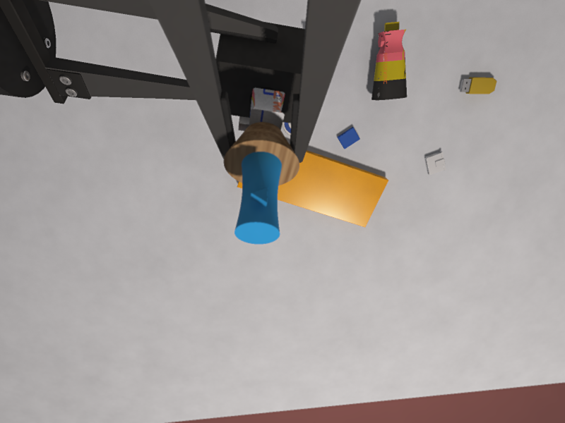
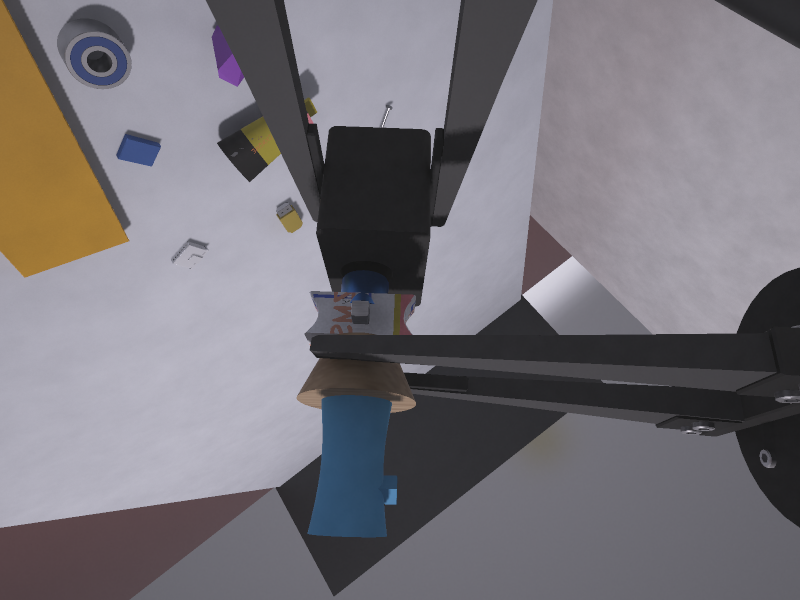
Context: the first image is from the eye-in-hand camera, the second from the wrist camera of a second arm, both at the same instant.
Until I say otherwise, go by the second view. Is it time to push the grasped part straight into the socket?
Yes. It's lined up and straight, so guide it straight in.
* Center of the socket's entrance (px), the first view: [265, 100]
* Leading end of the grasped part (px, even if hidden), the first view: [265, 104]
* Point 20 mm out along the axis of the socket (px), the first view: [264, 130]
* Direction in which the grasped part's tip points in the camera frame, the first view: [0.02, -0.87, 0.50]
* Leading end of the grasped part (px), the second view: [365, 280]
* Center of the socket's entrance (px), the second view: [366, 273]
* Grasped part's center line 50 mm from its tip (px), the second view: [353, 446]
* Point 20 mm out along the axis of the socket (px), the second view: [362, 332]
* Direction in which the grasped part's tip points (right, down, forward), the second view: [0.03, -0.91, 0.41]
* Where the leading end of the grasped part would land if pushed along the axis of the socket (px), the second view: [366, 273]
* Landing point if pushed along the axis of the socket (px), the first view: [265, 101]
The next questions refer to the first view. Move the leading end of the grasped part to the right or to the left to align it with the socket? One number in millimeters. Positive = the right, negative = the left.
0
